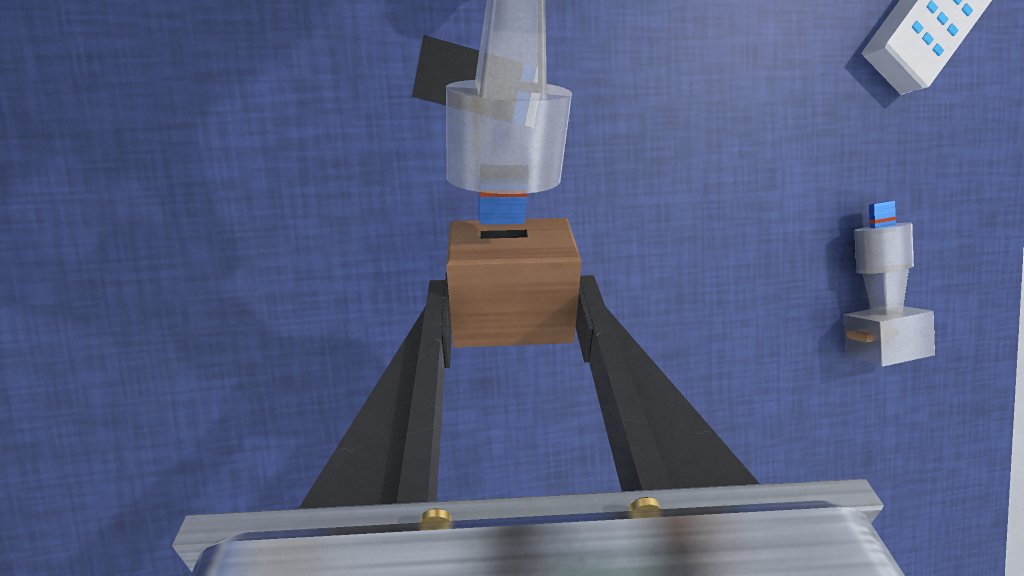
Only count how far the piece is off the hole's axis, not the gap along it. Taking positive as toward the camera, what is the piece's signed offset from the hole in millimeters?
+8.1 mm
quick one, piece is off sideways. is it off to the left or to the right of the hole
to the left
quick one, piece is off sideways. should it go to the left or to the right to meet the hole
to the right
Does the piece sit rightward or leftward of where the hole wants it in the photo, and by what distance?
Leftward, 0.7 mm
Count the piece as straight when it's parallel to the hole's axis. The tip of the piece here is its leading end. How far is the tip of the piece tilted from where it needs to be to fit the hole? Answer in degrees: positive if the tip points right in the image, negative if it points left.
-3.9°
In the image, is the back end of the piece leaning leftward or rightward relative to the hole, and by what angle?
Rightward, 3.9°
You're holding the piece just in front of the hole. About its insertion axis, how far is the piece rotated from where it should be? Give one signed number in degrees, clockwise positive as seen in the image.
-4.4°
